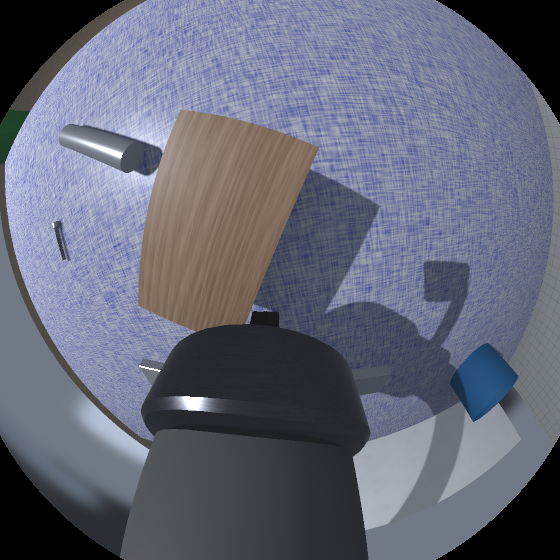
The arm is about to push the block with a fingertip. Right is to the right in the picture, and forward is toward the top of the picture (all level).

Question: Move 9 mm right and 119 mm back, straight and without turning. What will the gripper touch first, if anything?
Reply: Nothing

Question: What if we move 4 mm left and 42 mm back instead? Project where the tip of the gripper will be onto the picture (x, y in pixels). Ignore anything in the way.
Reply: [263, 364]
